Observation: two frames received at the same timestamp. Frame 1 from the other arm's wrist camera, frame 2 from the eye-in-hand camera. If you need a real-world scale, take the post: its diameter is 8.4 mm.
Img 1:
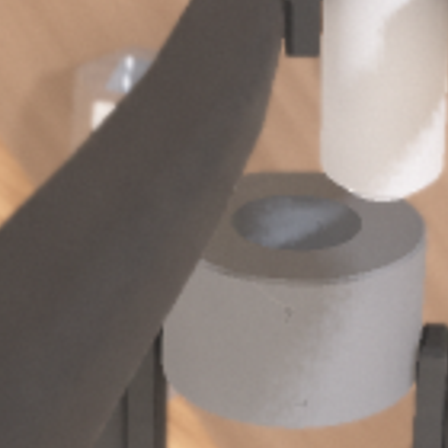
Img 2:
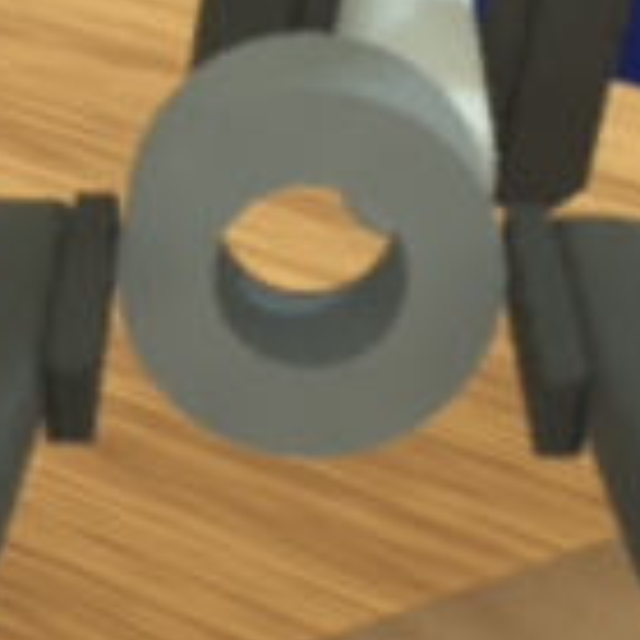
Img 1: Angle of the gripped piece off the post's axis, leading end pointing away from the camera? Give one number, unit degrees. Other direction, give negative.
10
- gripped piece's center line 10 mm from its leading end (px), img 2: (310, 272)
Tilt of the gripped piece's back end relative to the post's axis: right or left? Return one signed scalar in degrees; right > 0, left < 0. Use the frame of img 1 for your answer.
-1
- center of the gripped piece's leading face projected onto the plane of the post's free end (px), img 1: (297, 177)
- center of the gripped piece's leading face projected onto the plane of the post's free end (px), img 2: (307, 172)
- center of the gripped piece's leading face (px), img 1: (296, 221)
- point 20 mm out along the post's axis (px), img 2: (434, 398)
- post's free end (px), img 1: (381, 178)
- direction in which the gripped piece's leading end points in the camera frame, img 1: [0.06, -0.96, -0.28]
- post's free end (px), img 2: (416, 188)
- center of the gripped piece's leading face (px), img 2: (307, 206)
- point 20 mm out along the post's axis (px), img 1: (373, 405)
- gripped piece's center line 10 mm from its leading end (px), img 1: (291, 350)
